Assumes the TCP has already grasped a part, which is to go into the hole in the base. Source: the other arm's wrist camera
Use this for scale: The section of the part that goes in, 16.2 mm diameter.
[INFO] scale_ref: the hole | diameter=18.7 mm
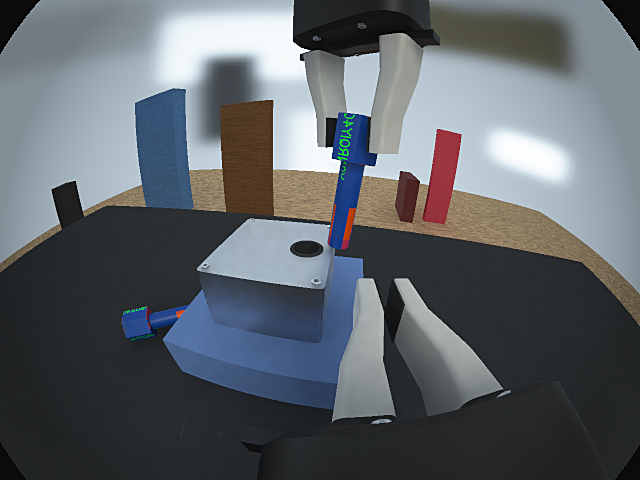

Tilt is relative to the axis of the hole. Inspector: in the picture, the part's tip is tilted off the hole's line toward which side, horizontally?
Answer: Left

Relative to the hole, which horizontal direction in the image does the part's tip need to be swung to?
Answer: Right

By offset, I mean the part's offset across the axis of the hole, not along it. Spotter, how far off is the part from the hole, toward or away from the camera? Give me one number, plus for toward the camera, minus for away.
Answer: -6.7 mm

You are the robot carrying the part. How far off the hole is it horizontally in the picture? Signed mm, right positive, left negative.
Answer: +22.7 mm
